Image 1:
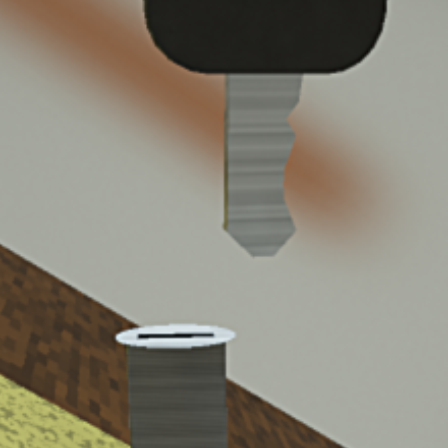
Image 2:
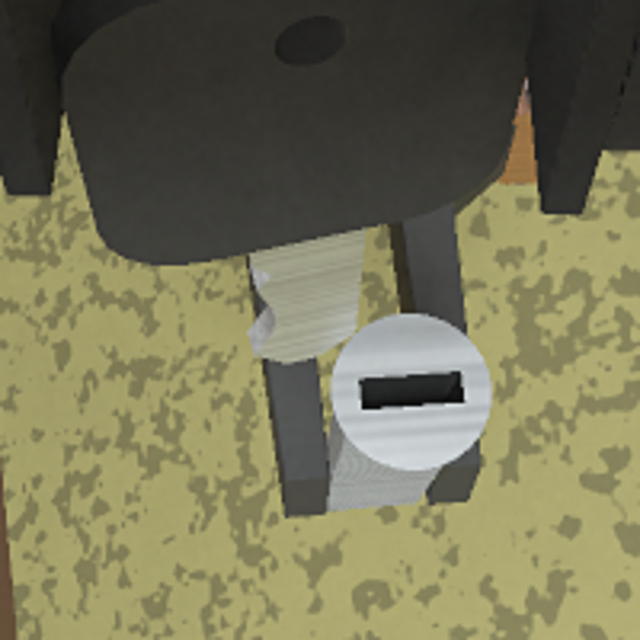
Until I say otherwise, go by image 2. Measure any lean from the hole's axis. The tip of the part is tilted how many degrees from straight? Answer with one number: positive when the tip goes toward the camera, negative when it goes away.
+7.2°

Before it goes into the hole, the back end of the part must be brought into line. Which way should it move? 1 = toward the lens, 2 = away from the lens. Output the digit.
1

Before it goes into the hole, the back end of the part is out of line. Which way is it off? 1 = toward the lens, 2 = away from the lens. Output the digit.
2

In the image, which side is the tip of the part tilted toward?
Right

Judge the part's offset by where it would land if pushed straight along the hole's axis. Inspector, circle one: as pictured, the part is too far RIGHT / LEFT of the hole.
Left

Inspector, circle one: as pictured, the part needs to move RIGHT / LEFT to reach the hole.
Right

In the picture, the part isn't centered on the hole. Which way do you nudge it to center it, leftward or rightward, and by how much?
Rightward, 10.3 mm

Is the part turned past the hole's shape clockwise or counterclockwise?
counterclockwise

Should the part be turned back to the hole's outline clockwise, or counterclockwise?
clockwise

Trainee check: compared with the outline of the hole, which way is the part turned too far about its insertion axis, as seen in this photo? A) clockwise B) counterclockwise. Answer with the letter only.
B
